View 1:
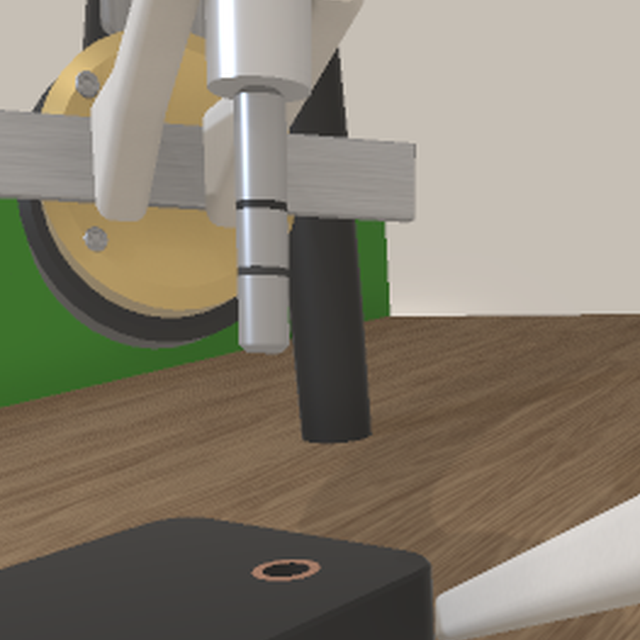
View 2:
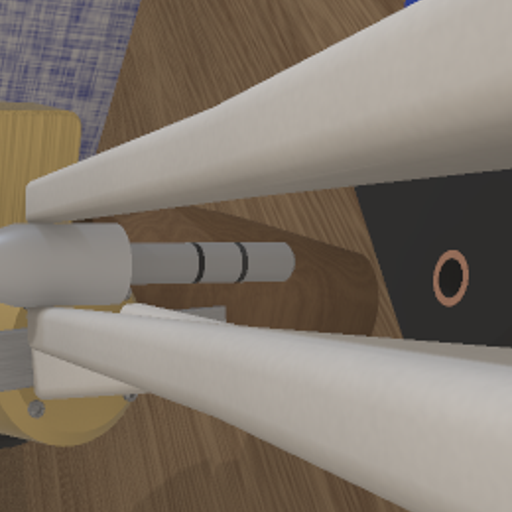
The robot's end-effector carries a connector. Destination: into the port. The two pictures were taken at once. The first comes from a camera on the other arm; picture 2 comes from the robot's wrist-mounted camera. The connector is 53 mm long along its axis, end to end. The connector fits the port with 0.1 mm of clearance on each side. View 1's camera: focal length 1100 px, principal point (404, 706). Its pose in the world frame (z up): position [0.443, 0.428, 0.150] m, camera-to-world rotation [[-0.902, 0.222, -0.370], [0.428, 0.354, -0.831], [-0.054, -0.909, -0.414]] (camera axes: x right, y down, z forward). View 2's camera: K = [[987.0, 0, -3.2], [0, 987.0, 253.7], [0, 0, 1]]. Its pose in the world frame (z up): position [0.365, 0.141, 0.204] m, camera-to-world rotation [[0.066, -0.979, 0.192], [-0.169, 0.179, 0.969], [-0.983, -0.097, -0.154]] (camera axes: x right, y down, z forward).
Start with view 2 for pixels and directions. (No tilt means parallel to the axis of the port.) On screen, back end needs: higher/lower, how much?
Higher, 6°
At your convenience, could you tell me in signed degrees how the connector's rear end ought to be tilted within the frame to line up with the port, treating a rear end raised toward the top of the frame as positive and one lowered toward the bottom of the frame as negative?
+6°
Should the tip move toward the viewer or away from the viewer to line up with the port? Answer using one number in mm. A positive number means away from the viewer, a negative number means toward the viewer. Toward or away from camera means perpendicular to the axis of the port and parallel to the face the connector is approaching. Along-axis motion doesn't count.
-0.1
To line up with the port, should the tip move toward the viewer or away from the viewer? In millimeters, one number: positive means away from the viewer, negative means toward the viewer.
-0.1
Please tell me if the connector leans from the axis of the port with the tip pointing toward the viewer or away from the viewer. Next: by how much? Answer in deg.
away, 8°
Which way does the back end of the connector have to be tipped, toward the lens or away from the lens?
Away from the lens
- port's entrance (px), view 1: (286, 569)
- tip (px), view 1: (264, 352)
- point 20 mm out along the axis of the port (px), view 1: (271, 422)
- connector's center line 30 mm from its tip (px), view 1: (259, 90)
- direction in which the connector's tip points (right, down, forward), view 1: [-0.02, 0.96, 0.27]
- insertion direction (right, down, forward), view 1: [0.05, 0.91, 0.41]
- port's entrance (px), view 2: (450, 278)
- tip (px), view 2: (287, 261)
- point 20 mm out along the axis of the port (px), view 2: (338, 266)
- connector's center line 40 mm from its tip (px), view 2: (53, 264)
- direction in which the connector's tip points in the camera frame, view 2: [0.96, -0.01, 0.28]
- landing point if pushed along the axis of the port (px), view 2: (450, 278)
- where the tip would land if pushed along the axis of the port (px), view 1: (286, 570)
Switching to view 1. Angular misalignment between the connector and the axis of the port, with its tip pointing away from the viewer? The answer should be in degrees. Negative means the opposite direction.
-8
